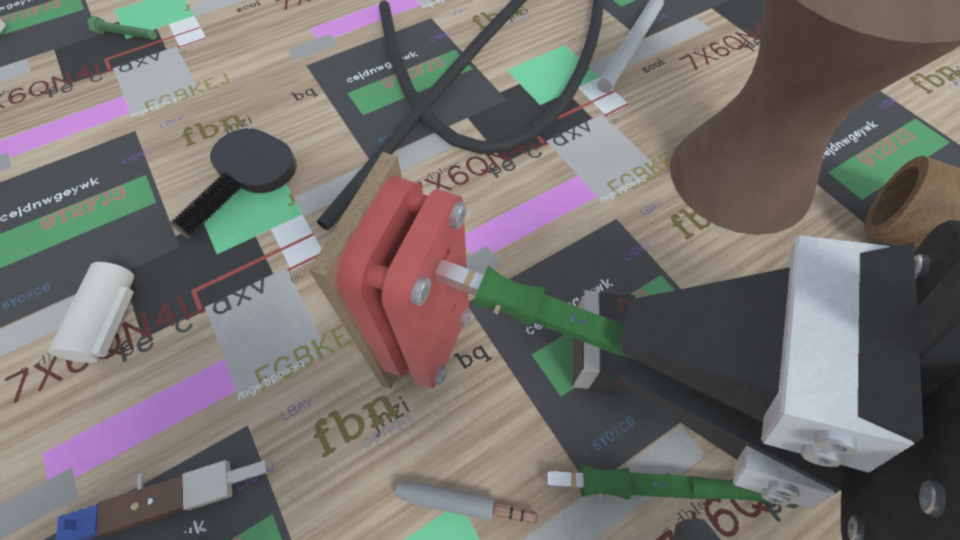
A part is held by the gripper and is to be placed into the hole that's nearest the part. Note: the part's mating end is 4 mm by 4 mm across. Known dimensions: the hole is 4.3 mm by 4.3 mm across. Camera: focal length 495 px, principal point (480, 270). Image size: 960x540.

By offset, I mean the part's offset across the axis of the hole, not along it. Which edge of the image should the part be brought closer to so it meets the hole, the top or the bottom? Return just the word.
top
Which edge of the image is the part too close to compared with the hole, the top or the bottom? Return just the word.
bottom
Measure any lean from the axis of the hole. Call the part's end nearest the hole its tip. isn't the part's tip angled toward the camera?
yes
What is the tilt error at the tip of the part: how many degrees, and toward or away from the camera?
6° toward the camera
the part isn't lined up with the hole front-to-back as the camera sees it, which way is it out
forward, toward the camera
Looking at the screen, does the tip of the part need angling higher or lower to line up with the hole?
Lower
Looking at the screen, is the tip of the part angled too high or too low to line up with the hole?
Too high
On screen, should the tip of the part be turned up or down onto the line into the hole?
down
